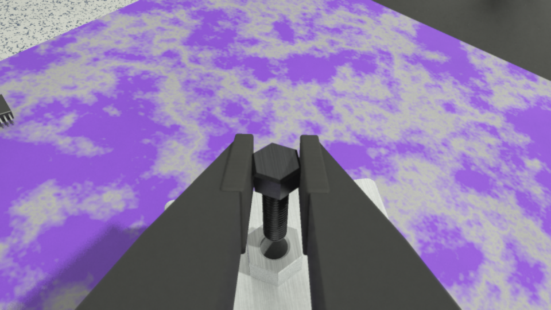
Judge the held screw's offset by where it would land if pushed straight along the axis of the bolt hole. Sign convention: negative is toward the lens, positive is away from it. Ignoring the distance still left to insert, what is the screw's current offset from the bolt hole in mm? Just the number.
0.8
